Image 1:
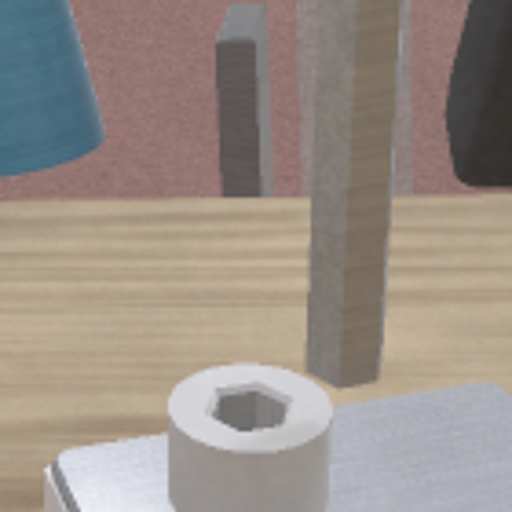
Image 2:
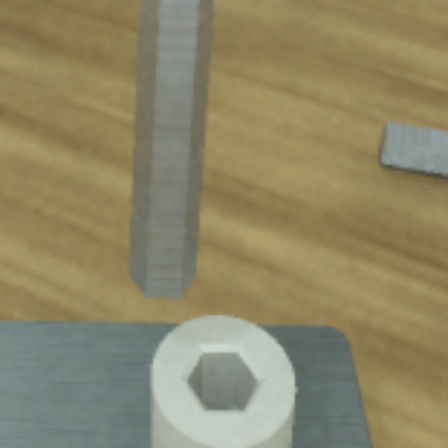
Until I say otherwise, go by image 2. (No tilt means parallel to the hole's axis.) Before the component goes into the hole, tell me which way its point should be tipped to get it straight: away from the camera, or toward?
Away
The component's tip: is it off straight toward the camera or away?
Toward, by 6°.
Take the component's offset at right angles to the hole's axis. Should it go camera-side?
Yes.
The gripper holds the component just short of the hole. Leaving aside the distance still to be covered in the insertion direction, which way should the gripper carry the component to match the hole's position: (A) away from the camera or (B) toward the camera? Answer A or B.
B
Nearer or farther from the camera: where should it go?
nearer
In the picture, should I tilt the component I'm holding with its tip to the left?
No
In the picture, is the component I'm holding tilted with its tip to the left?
Yes
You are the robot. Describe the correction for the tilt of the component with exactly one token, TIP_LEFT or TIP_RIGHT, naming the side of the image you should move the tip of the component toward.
TIP_RIGHT
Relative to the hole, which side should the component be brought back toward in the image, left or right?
Right
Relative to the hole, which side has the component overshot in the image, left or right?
Left
